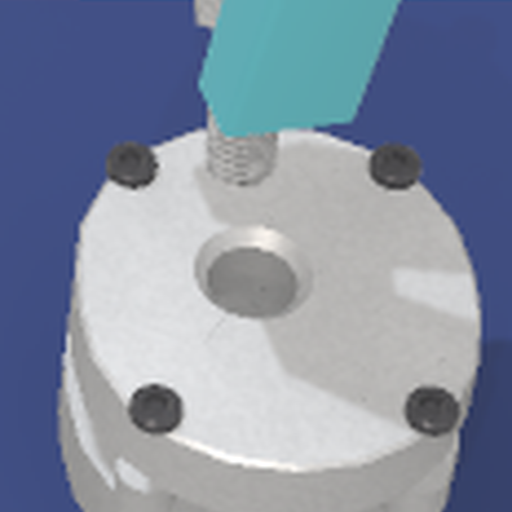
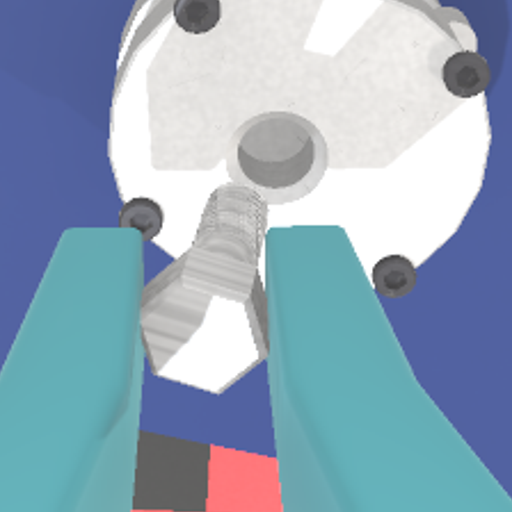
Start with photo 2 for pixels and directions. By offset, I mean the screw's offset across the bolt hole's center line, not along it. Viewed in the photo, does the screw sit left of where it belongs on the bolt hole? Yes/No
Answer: Yes
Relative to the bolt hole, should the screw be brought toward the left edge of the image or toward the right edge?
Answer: It should be brought toward the right edge.
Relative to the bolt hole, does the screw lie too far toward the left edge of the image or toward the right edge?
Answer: It lies too far toward the left edge.
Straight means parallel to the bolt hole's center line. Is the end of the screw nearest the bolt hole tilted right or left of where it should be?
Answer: right
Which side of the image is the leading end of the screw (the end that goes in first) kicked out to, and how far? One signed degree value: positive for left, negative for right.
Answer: -9°
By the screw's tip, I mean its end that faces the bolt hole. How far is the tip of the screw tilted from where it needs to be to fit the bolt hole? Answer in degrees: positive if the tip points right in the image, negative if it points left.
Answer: +9°
